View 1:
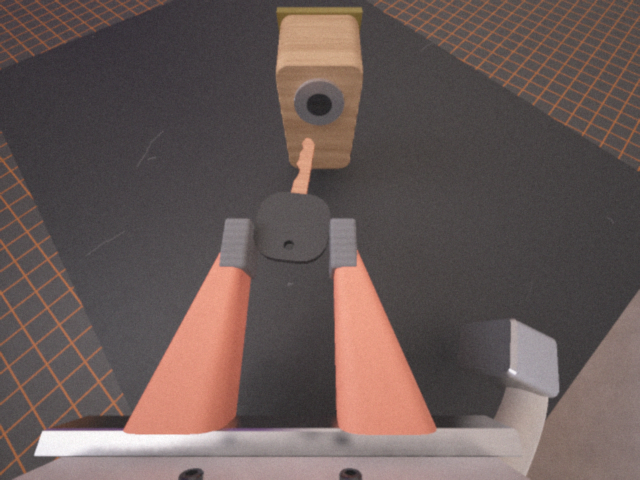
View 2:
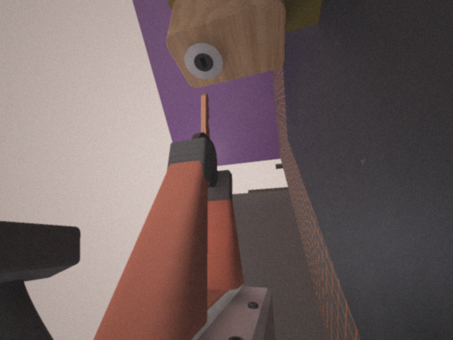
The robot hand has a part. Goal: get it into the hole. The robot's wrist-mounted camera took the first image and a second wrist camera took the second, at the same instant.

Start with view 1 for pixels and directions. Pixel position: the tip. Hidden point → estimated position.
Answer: (308, 140)
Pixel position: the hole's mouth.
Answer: (319, 105)
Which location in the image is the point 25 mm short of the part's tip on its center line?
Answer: (299, 188)
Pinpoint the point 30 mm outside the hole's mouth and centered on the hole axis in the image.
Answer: (319, 155)
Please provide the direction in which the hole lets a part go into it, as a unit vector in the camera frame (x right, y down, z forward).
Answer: [0.00, -0.93, 0.38]
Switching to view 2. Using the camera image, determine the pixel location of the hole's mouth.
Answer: (203, 62)
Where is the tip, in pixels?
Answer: (205, 94)
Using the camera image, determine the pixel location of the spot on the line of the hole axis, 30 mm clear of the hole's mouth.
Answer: (201, 100)
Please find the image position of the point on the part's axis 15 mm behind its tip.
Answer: (205, 116)
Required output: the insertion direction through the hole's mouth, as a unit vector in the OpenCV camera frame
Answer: [0.00, -0.93, 0.38]
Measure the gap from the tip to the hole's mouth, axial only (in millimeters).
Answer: 21.5
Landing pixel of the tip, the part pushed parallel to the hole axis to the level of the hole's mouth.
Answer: (206, 69)
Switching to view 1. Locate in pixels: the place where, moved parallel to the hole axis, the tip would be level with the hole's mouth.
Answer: (309, 105)
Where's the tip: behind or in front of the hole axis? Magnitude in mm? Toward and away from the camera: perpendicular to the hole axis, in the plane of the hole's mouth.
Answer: 0.2 mm behind
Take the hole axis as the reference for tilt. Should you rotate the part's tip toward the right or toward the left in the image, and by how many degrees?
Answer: Toward the left, 7°
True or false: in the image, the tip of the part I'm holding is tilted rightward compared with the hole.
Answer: True
